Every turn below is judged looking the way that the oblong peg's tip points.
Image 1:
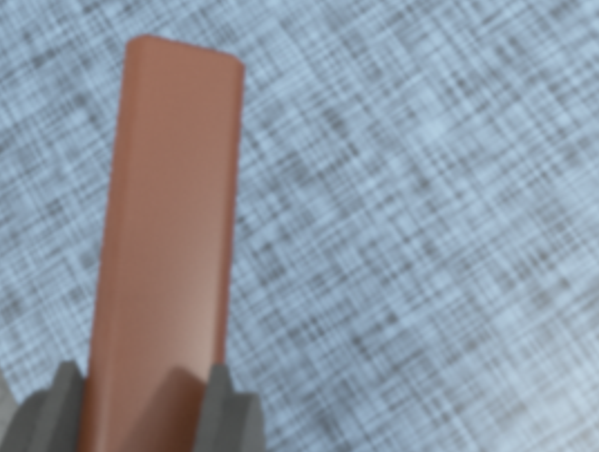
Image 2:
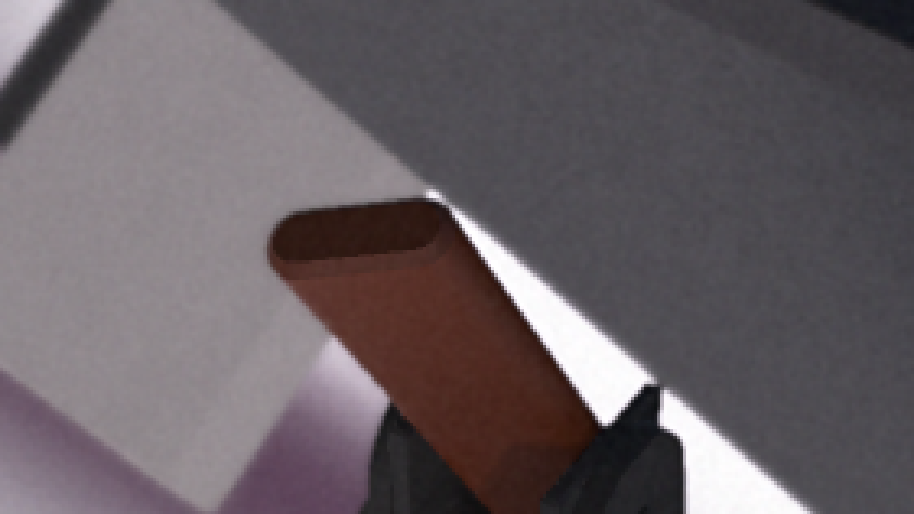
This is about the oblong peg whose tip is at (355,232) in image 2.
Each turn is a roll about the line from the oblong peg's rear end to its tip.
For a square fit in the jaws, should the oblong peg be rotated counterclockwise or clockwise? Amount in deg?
28° counterclockwise
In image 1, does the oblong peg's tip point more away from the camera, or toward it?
away
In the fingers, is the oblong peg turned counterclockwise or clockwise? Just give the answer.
clockwise
